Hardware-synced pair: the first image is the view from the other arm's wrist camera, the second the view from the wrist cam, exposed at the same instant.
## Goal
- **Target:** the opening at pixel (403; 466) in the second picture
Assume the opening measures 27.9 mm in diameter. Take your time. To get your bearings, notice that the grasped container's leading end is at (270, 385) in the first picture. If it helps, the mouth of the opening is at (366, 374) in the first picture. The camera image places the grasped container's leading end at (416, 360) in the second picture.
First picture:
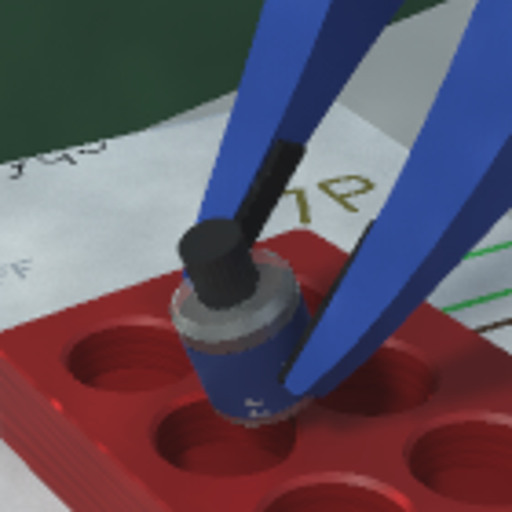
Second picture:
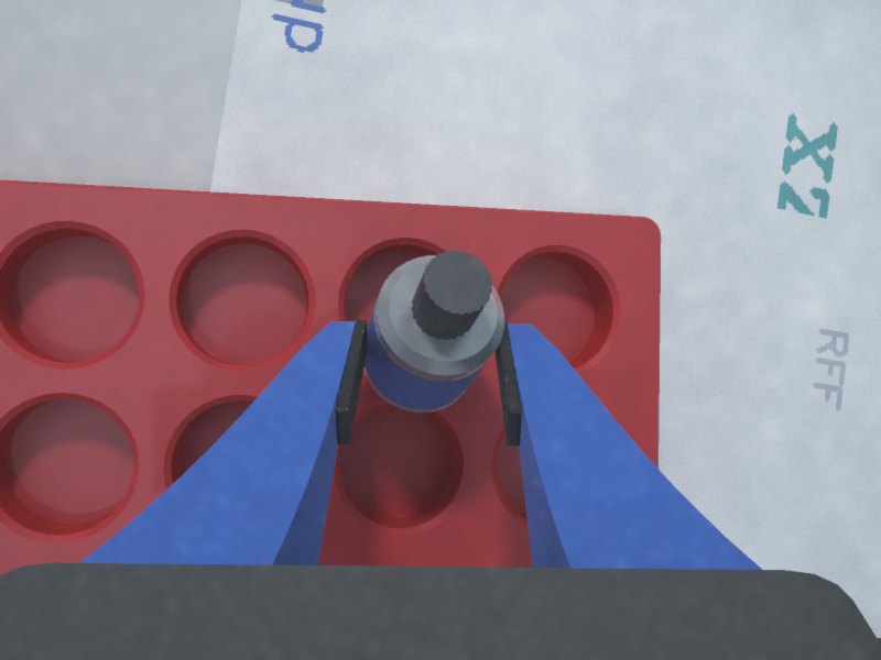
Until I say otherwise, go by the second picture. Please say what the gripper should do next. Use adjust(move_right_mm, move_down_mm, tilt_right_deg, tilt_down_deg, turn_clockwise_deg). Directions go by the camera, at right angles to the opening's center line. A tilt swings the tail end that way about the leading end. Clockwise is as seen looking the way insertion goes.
adjust(-2.1, 23.2, -1, 20, 0)
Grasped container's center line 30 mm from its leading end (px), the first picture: (224, 277)
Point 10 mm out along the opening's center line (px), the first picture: (368, 332)
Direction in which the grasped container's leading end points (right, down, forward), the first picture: [0.36, 0.66, 0.66]
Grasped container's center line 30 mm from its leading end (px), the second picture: (446, 304)
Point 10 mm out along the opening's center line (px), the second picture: (411, 472)
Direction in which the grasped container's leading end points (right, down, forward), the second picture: [-0.21, 0.38, 0.90]
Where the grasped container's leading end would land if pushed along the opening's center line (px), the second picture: (413, 360)
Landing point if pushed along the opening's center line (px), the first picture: (270, 407)
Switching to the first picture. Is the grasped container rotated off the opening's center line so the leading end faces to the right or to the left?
Right
